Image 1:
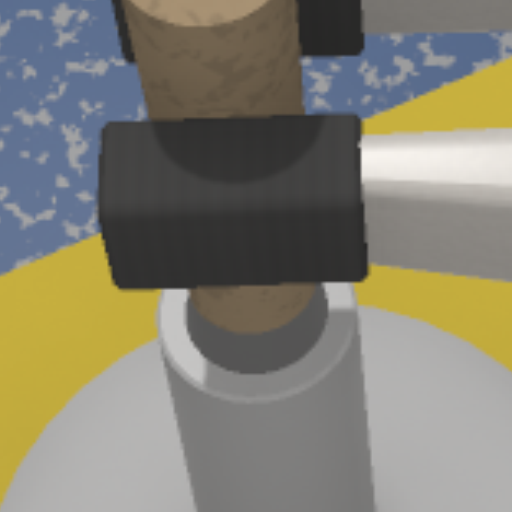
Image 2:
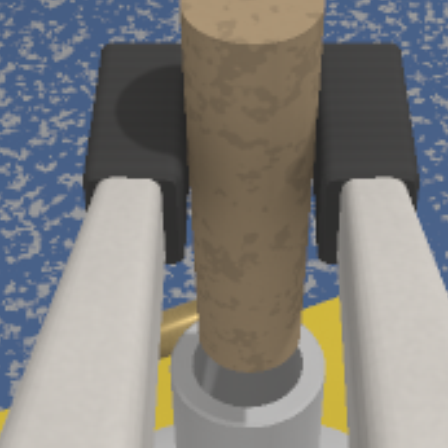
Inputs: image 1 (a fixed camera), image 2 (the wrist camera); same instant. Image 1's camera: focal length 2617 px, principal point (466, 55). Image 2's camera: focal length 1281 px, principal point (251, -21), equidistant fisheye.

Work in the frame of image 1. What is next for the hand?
It's lined up and straight, so slide it straight in.
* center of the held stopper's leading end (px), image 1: (251, 276)
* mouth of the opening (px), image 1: (256, 310)
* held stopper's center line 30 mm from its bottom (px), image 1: (221, 75)
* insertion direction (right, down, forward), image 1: [0.01, 0.57, 0.82]
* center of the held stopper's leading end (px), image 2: (249, 332)
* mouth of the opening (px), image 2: (247, 363)
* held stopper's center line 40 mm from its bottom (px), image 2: (252, 46)
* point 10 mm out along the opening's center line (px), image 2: (247, 306)
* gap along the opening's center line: 0.55 cm
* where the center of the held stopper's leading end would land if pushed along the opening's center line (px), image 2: (249, 363)
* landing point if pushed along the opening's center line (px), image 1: (256, 308)
